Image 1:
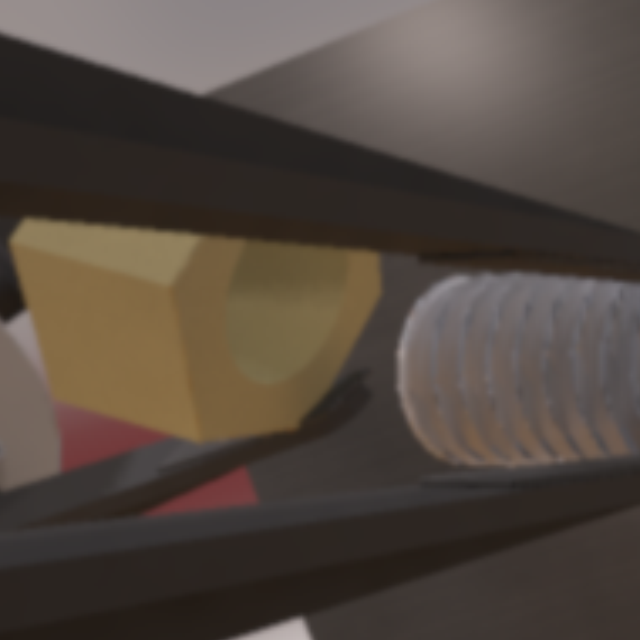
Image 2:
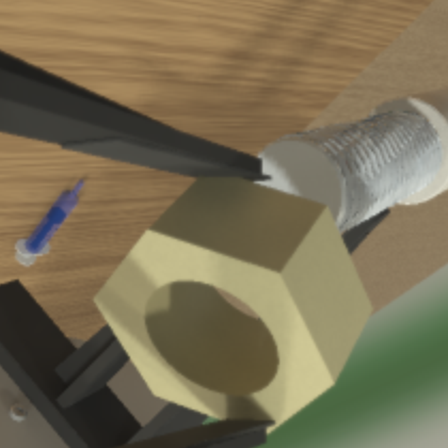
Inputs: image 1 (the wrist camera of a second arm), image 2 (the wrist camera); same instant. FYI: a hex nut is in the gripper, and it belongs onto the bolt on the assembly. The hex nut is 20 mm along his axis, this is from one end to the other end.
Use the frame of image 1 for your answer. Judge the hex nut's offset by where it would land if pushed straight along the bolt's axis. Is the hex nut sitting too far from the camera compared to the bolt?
No
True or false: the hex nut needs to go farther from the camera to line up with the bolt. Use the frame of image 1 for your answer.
True
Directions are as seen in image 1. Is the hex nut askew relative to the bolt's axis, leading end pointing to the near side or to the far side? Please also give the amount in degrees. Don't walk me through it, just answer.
Far side, 12°
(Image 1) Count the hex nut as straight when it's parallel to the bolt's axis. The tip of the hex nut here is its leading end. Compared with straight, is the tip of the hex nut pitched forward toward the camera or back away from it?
The tip is pitched back away from the camera.
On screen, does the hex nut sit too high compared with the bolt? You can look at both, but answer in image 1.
Yes
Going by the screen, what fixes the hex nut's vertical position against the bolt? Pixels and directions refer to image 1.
Bring it lower
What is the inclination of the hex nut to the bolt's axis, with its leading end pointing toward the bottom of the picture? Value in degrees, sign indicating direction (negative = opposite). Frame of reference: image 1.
16
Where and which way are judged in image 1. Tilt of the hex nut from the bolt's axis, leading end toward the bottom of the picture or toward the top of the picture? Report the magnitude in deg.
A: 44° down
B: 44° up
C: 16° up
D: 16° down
D
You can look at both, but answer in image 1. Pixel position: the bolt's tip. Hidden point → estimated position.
(459, 370)
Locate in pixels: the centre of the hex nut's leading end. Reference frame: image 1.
(290, 289)
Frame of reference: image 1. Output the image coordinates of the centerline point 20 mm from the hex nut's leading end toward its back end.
(151, 251)
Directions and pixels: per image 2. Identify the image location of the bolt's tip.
(294, 193)
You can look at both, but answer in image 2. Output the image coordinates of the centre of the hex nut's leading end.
(261, 270)
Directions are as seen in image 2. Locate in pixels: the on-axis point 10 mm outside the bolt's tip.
(271, 201)
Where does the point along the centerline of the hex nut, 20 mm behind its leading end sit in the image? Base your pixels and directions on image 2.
(211, 339)
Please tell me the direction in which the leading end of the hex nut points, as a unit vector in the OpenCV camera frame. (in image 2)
[0.31, -0.58, 0.75]
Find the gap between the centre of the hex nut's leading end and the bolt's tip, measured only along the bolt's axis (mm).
22.7 mm
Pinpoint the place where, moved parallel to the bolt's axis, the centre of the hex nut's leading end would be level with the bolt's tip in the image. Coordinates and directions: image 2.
(314, 243)
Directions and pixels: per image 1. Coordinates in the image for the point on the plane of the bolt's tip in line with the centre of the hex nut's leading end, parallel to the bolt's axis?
(435, 284)
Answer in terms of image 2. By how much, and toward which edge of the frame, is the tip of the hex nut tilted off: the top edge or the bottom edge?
19° toward the top edge
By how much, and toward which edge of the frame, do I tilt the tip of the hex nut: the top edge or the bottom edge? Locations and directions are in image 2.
19° toward the bottom edge
